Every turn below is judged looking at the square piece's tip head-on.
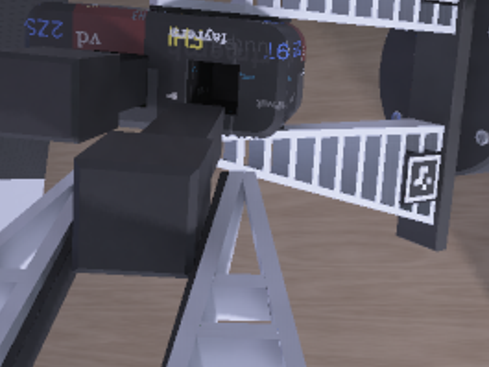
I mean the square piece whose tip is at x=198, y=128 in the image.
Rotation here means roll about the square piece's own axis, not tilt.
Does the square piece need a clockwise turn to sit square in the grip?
Yes
